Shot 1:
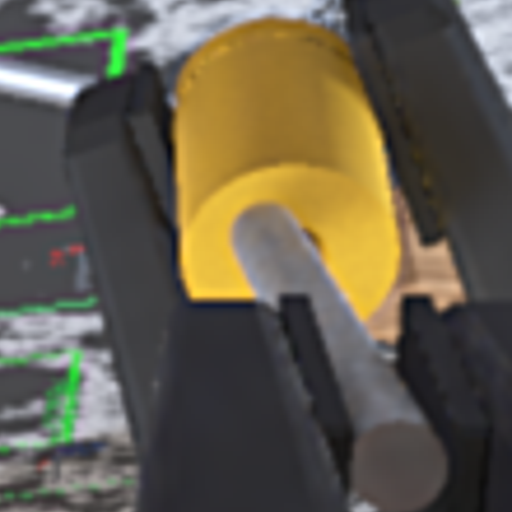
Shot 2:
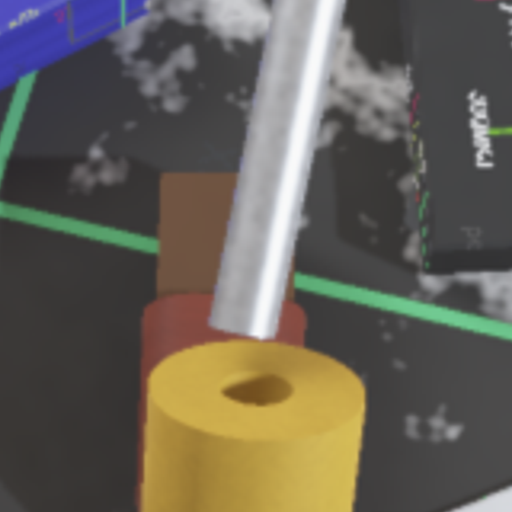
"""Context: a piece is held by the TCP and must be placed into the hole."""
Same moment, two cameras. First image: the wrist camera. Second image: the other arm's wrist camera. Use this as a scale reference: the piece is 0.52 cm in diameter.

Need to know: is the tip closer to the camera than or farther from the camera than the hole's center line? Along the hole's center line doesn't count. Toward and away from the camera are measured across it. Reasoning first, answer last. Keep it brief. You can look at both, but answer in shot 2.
Shot 2: tip at (241, 330), hole at (256, 388)
Shot 1: tip at (264, 235), hole at (290, 258)
Let g be the gap along the axis, d the offset away from shot 2's camera, and s the offset to the right in shot 2
s ≈ -1.5 mm
In shot 2 it looks 4.3 mm out along the axis: 0.89 g + 0.46 d = 4.3
In shot 1 it looks -1.9 mm out along the axis: 0.55 g - 0.83 d - 0.05 s = -1.9
Solving: g = 2.7 mm, d = 4.2 mm
Answer: farther
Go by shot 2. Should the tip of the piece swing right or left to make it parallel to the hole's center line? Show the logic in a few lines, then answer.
Tip at (241, 330)
20 mm back along its center line: (296, 65)
If it were straight, that would be at (262, 75)
The difference has a component of 32.7 px right
At about 13.89 px/mm, that's 32.7 / 13.89 = 2.4 mm
Its tail end leans asin(2.4 / 20) = 7° that way, so its tip points left
Answer: right
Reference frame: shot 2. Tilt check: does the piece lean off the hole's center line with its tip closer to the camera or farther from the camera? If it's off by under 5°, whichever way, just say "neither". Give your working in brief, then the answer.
If it were straight, the piece would be seen about 65° from end-on
It's seen about 85° from end-on
Its tail end leans 85 - 65 = 20° farther from the camera, so its tip points closer to the camera
Answer: closer
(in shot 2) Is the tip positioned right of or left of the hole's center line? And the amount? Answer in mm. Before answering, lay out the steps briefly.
Tip at (241, 330), hole at (256, 388)
Gap along the axis ≈ 2.7 mm
Pushed straight in, it lands at (239, 362)
Its miss has a component of 19.3 px left
Scale that way ≈ 13.14 px/mm
Offset = 19.3 / 13.14 = 1.5 mm
Answer: 1.5 mm left
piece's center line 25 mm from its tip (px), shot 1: (307, 311)
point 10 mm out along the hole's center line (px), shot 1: (299, 333)
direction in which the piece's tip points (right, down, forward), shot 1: [0.01, -0.23, 0.97]
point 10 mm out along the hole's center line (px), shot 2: (267, 266)
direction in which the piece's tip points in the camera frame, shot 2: [-0.16, 0.96, 0.24]
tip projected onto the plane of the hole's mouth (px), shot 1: (262, 216)
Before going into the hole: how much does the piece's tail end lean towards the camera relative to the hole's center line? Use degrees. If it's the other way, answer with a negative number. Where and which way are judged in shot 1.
21
